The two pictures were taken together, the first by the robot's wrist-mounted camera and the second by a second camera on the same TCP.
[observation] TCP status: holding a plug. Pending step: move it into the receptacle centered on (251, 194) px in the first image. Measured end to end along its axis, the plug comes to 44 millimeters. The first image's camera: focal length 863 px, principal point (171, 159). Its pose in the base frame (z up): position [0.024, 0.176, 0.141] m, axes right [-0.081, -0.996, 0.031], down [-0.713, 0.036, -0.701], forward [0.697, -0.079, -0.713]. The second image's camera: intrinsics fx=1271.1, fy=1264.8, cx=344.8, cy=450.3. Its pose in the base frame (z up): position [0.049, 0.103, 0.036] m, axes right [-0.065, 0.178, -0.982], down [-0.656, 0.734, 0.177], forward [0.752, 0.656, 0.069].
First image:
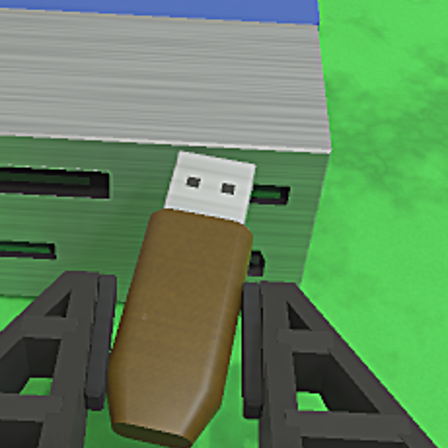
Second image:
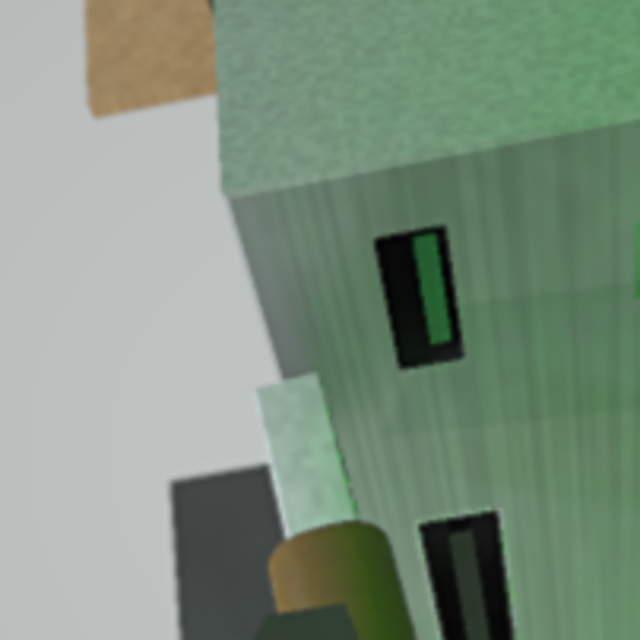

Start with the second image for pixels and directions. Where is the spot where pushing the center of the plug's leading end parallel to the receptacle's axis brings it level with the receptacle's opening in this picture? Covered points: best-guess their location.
(298, 392)
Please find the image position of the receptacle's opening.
(421, 301)
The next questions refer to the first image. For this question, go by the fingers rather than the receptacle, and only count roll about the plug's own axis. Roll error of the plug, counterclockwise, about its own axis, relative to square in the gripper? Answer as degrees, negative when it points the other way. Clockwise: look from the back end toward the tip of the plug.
0
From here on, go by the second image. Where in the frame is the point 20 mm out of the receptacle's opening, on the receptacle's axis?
(466, 538)
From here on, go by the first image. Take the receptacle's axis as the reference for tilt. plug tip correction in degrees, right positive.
-10
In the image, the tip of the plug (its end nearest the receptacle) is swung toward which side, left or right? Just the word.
right
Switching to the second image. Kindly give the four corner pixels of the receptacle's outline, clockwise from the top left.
(371, 237), (446, 223), (465, 359), (398, 371)
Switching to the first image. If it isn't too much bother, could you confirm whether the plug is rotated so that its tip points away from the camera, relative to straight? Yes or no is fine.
No
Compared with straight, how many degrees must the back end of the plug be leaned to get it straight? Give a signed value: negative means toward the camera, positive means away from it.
-5°
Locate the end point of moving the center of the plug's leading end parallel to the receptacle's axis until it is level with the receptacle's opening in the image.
(217, 150)
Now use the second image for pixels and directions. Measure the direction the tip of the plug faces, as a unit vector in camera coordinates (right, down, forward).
[-0.22, -0.82, 0.53]
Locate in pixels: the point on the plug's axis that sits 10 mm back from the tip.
(332, 550)
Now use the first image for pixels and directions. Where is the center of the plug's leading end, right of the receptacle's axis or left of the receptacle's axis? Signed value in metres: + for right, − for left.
-0.0056
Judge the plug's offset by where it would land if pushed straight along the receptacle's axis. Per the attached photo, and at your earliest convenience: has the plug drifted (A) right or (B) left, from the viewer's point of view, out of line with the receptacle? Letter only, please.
B
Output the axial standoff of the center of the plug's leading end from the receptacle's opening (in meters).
0.0033
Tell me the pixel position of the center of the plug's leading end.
(216, 165)
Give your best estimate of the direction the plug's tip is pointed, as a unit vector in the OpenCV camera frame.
[0.22, -0.76, 0.61]
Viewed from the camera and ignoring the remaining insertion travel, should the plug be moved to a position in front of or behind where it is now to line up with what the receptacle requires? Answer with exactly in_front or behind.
behind
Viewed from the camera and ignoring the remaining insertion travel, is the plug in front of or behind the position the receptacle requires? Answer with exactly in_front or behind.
in_front
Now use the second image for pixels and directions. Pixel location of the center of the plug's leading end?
(301, 426)
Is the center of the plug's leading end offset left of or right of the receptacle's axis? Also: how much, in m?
0.0092 m left
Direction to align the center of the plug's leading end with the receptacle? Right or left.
right
